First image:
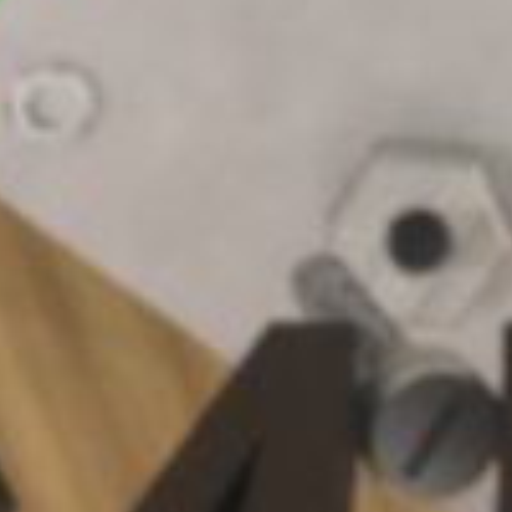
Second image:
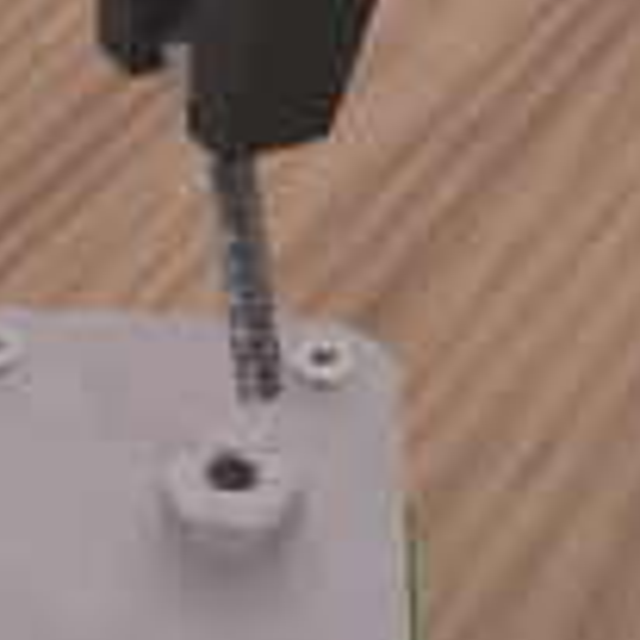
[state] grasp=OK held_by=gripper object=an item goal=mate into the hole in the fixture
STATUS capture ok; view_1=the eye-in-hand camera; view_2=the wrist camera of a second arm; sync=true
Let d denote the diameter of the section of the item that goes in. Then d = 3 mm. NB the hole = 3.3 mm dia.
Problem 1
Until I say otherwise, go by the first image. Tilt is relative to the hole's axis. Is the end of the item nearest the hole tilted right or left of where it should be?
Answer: left
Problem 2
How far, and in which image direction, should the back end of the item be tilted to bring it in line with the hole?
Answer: 16° to the left
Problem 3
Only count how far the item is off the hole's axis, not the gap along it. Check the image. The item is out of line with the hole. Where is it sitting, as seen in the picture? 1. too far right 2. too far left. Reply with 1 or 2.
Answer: 2
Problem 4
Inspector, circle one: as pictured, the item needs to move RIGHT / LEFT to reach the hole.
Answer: Right
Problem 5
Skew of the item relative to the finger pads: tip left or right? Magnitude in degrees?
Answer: 16° left
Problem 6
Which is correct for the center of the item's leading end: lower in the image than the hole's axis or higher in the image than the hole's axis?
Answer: higher
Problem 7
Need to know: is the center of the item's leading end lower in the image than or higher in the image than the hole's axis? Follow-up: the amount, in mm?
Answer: 0.9 mm higher
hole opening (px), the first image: (418, 243)
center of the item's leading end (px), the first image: (318, 281)
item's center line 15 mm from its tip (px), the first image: (391, 378)
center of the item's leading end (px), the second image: (261, 395)
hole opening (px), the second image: (232, 471)
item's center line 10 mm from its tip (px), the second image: (241, 243)
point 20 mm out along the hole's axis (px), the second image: (237, 228)
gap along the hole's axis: 10.5 mm
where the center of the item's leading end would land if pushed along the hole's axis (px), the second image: (257, 516)
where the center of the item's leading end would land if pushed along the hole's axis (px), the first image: (334, 226)
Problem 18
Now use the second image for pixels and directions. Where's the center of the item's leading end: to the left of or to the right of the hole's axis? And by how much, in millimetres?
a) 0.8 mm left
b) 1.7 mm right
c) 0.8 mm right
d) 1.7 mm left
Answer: b
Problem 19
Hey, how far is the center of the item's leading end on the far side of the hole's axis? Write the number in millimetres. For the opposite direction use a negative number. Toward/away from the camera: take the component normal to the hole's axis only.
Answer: -3.9
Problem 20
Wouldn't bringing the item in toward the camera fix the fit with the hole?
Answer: No
